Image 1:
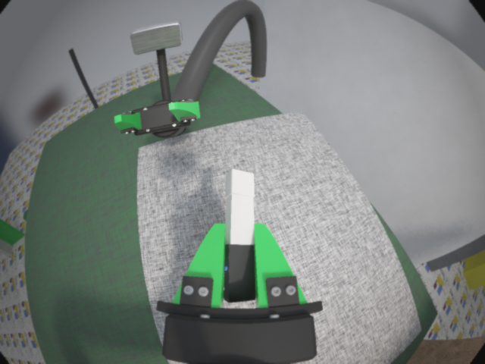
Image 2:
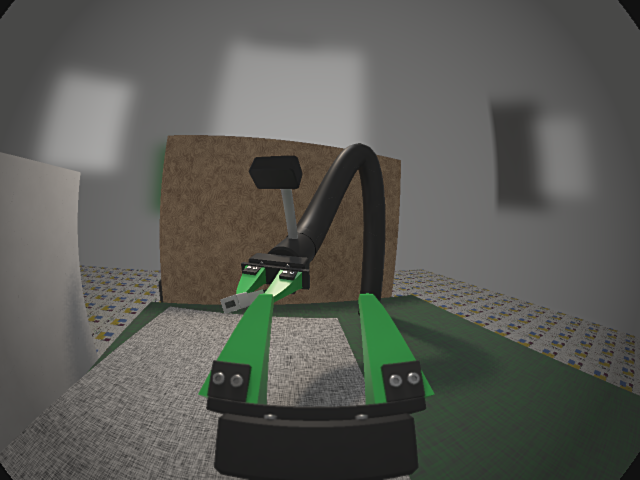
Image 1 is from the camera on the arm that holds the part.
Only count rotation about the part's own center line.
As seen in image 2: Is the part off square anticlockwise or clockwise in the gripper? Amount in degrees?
26° anticlockwise
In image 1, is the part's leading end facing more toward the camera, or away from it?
away
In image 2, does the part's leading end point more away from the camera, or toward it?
toward
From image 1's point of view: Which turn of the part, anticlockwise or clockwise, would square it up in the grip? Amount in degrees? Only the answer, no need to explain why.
26° anticlockwise
